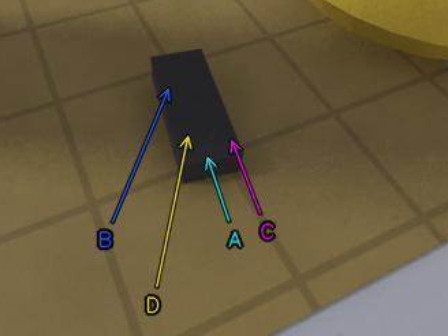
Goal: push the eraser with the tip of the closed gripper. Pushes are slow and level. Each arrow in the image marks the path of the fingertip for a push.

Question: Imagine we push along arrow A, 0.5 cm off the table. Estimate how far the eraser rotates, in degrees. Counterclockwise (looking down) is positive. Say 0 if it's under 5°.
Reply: 0
